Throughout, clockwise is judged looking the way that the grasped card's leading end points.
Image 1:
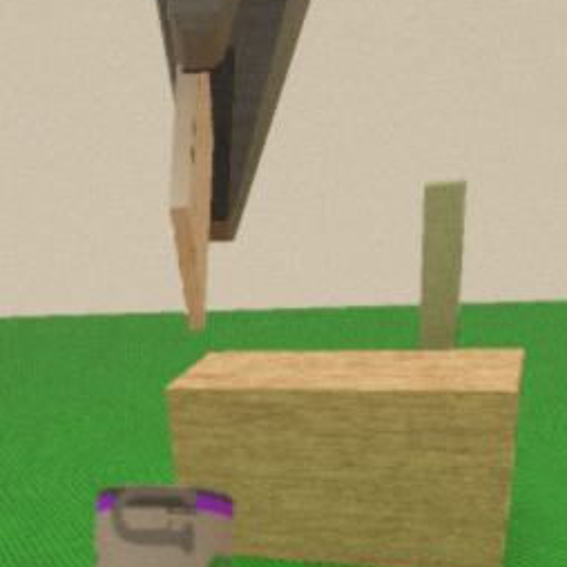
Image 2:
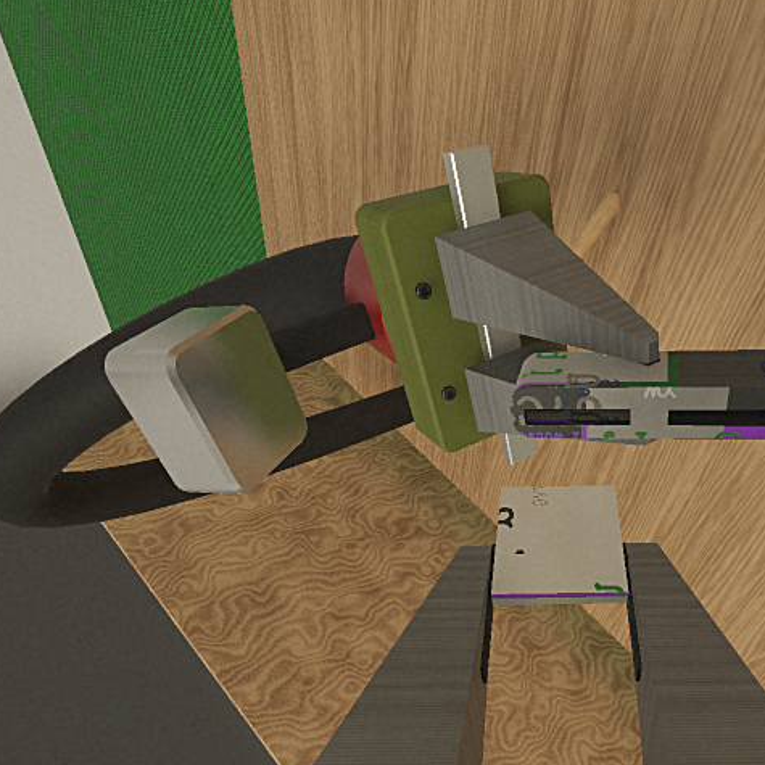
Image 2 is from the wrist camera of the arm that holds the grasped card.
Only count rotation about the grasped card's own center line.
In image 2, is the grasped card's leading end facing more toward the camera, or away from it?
away
